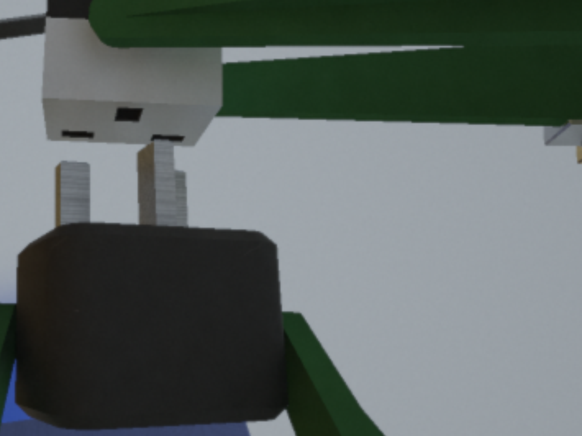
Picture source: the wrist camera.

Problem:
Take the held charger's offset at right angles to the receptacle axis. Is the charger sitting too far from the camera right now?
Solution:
No
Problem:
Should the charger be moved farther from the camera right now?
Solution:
Yes
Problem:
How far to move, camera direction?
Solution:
19 mm away from the camera.
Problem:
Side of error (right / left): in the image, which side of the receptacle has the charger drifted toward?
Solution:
Right
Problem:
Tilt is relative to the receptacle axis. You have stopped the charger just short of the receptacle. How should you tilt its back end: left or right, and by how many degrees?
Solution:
Left, 2.8°
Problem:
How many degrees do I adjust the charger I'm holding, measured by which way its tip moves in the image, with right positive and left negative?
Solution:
2.8°
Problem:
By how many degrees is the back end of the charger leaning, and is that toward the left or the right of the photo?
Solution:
2.8°, toward the right.
